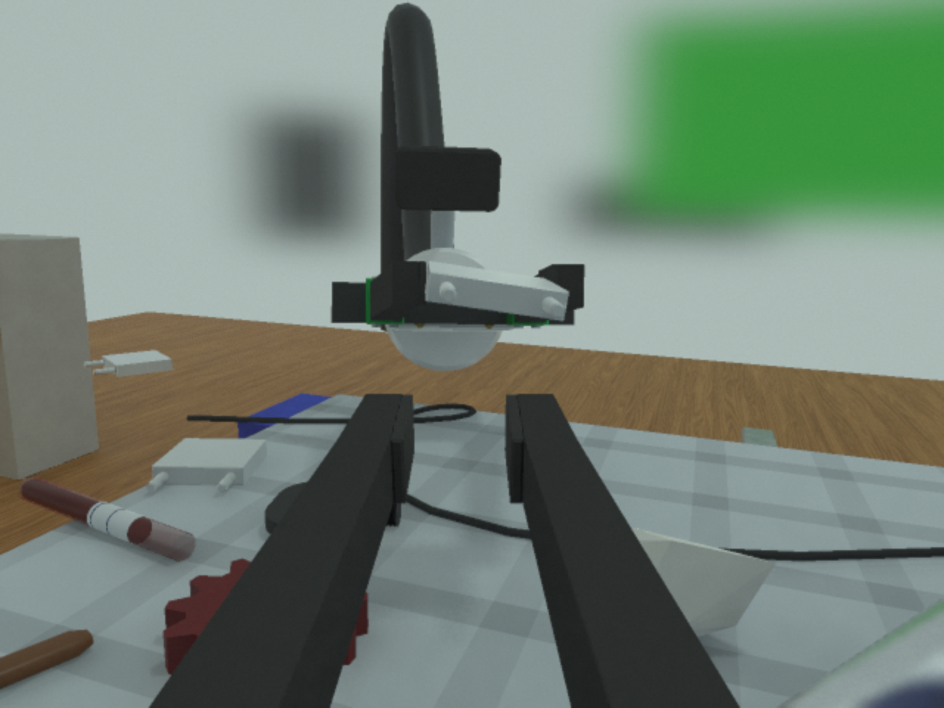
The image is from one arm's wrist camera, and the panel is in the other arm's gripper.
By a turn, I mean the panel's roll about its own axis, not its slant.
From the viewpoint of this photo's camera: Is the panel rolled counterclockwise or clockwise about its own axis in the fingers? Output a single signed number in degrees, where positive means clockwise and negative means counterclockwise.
7
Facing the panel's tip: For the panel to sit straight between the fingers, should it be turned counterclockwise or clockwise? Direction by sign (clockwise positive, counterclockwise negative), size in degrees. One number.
-7
